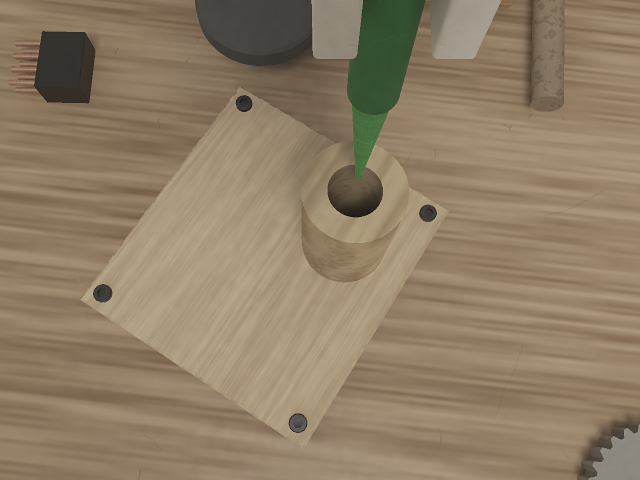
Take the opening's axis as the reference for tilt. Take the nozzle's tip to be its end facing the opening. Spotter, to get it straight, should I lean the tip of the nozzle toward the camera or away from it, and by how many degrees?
Toward the camera, 2°
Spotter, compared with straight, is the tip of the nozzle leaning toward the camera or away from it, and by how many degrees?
Away from the camera, 2°
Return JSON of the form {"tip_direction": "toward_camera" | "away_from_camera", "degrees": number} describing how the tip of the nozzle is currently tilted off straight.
{"tip_direction": "away_from_camera", "degrees": 2}
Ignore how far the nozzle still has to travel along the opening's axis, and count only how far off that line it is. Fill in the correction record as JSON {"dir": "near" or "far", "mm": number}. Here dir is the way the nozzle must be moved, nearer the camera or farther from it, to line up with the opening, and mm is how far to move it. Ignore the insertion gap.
{"dir": "near", "mm": 3.9}
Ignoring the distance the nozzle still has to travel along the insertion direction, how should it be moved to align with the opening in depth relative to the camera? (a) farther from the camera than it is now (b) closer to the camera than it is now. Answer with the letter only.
b
